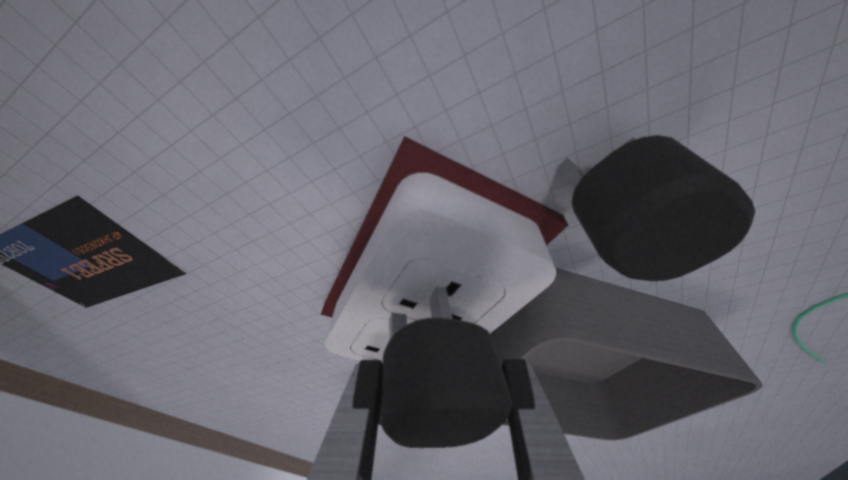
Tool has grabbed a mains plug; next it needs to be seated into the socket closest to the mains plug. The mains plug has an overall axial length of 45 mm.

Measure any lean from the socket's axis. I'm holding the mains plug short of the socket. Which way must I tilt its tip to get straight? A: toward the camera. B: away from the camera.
A

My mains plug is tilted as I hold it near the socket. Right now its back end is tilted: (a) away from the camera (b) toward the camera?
b

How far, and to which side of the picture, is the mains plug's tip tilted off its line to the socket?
7.5° to the left

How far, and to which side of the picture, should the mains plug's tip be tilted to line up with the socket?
7.5° to the right

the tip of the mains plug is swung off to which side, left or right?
left

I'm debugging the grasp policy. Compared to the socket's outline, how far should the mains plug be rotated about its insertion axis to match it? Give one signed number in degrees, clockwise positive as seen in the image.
7.0°

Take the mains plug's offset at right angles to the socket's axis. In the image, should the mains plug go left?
No

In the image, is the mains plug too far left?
Yes
